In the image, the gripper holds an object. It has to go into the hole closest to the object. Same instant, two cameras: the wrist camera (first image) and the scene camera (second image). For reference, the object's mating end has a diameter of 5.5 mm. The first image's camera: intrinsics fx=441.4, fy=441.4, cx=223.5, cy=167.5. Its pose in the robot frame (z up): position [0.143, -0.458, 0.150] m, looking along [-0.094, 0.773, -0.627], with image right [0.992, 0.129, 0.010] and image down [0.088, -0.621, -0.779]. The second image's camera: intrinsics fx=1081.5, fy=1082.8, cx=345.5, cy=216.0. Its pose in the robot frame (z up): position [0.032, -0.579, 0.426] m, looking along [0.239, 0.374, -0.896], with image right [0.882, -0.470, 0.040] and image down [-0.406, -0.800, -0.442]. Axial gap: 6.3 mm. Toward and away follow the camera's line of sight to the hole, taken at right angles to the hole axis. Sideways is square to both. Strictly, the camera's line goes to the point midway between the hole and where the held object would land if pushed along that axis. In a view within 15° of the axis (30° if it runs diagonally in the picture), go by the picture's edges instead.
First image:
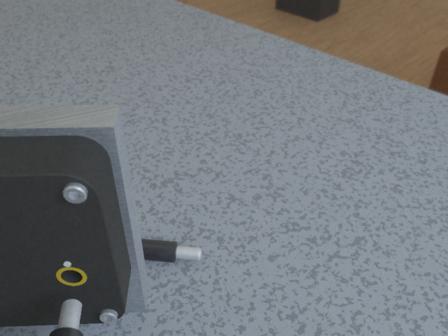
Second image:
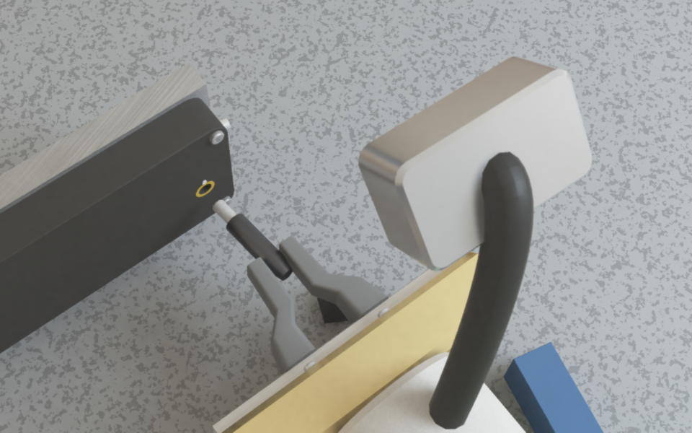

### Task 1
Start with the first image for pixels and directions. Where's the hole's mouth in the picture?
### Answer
[71, 276]
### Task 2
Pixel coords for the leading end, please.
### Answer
[72, 302]
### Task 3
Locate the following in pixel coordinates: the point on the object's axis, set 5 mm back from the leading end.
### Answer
[69, 317]
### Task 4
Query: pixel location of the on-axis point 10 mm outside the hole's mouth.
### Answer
[63, 306]
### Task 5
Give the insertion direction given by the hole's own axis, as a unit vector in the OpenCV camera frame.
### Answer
[-0.04, -0.63, 0.78]
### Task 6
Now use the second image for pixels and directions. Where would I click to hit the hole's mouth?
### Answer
[205, 189]
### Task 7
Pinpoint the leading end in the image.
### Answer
[216, 203]
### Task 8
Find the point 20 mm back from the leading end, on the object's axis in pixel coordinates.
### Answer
[249, 236]
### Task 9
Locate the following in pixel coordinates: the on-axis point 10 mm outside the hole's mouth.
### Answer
[219, 207]
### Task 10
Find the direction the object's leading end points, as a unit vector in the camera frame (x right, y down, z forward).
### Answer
[-0.68, -0.65, 0.34]
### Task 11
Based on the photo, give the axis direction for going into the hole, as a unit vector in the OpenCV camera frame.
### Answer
[-0.62, -0.72, 0.33]
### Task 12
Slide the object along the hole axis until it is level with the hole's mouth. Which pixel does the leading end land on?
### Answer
[207, 192]
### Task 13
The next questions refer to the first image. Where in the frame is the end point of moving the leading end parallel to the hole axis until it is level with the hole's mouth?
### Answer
[77, 284]
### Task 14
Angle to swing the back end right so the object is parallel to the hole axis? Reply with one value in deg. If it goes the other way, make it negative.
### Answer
-4
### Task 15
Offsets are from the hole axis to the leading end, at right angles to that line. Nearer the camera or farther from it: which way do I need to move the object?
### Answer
Nearer the camera.
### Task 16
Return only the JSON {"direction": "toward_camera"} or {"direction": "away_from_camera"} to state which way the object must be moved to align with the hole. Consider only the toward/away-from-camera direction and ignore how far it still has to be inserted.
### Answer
{"direction": "toward_camera"}
